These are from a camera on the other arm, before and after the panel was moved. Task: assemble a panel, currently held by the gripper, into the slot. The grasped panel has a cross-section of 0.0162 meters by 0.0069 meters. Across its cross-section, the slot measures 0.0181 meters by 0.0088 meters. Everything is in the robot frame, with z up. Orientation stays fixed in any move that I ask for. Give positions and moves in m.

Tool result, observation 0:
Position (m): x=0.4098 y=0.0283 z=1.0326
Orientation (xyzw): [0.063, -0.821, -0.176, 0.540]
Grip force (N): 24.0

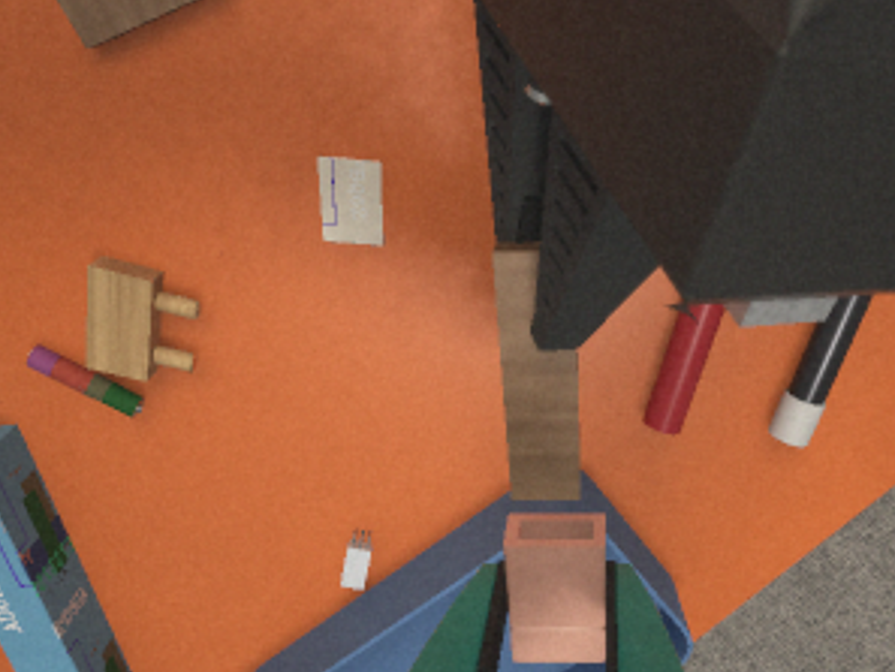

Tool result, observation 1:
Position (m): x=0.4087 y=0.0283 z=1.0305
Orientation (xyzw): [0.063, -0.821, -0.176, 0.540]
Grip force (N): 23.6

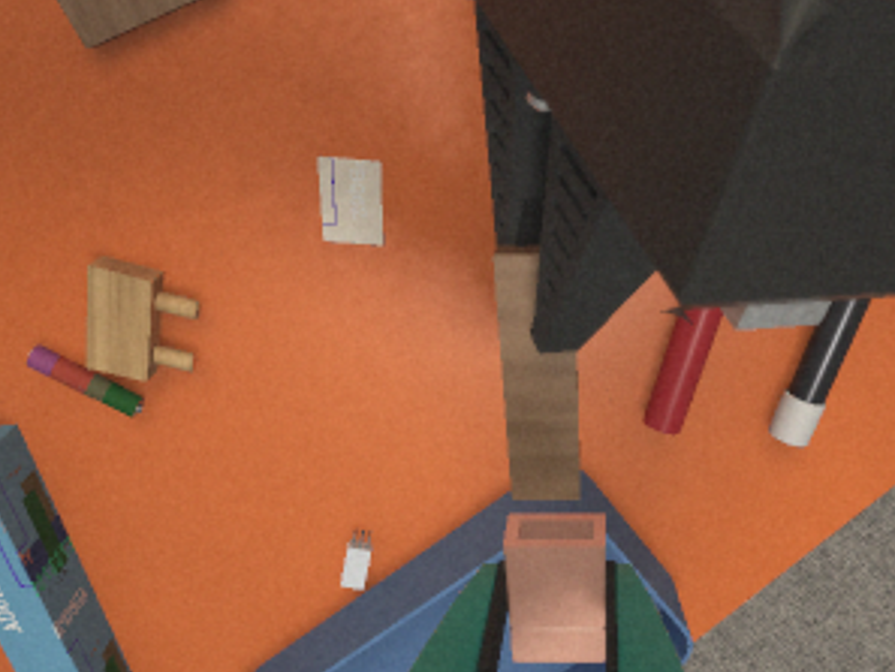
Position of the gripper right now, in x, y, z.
x=0.4087 y=0.0283 z=1.0305
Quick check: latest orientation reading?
[0.063, -0.821, -0.176, 0.540]
